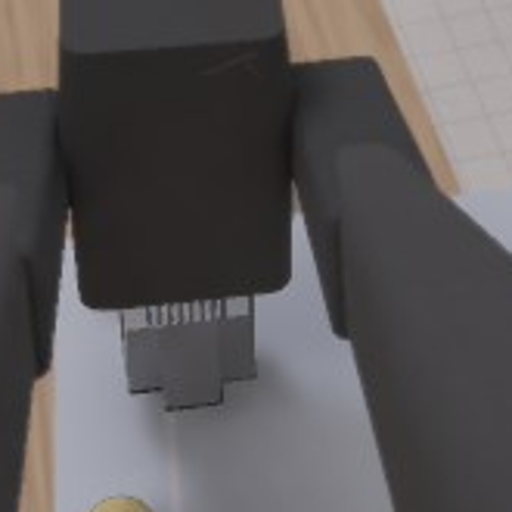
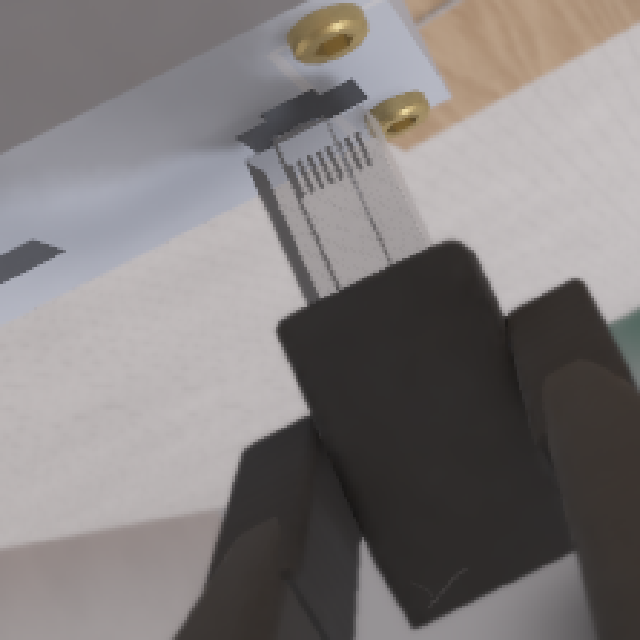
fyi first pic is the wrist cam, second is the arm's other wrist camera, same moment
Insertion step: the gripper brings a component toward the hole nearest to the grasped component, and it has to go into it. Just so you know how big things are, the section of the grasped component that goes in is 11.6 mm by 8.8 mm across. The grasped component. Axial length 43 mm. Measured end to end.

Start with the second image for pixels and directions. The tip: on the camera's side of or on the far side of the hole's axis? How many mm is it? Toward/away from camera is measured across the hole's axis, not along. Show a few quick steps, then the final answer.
The second image: tip at [311, 137], hole at [303, 117]
The first image: tip at [189, 354], hole at [190, 353]
Let g be the gap along the axis, d the offset away from the second image's camera, and s the offset to the right in the second image
s ≈ -0.1 mm
In the second image it looks 2.0 mm out along the axis: 0.94 g + 0.34 d = 2.0
In the first image it looks -0.1 mm out along the axis: 0.55 g + 0.82 d + 0.13 s = -0.1
Solving: g = 2.9 mm, d = -2.0 mm
So: 2.0 mm to the camera's side
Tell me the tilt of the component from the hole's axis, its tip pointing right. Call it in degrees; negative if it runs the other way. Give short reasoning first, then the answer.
Tip at [311, 137]
30 mm back along its center line: [445, 438]
If it were straight, that would be at [450, 434]
The difference has a component of 6.0 px left
At about 11.65 px/mm, that's 6.0 / 11.65 = 0.5 mm
Its rear end leans asin(0.5 / 30) = 1° that way, so its tip points right
So: 1
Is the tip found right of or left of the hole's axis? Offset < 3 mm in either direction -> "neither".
neither
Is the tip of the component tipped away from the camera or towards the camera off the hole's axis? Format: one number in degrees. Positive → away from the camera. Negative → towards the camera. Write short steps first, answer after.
If it were straight, the component would be seen about 71° from end-on
It's seen about 74° from end-on
Its rear end leans 74 - 71 = 3° away from the camera, so its tip points towards the camera
So: -3
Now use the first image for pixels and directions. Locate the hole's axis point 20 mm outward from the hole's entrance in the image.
[178, 218]
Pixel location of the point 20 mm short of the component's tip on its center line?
[181, 204]
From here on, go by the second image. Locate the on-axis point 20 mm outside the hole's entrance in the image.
[392, 306]
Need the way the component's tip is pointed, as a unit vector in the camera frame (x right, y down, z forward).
[-0.43, -0.88, 0.18]
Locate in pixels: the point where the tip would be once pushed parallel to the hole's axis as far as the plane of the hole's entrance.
[299, 111]
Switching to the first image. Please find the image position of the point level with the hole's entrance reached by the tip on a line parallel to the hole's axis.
[190, 372]
